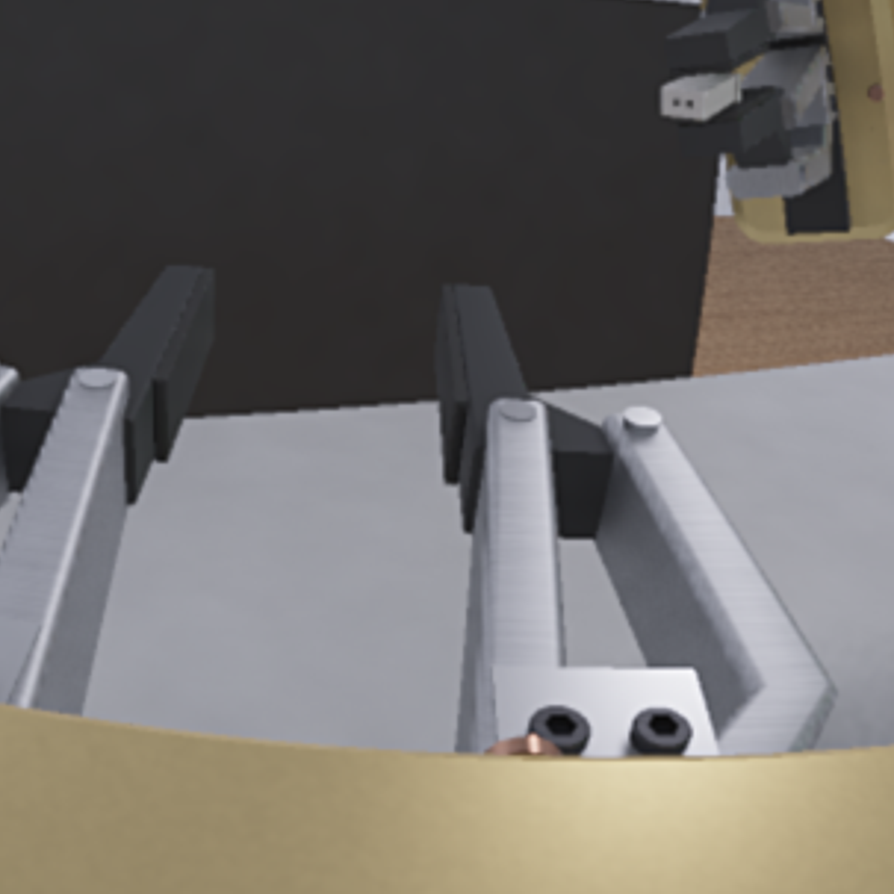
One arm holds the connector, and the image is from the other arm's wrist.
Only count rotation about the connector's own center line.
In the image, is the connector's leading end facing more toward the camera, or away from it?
toward

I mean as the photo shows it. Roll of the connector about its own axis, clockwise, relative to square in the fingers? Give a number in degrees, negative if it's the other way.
12.8
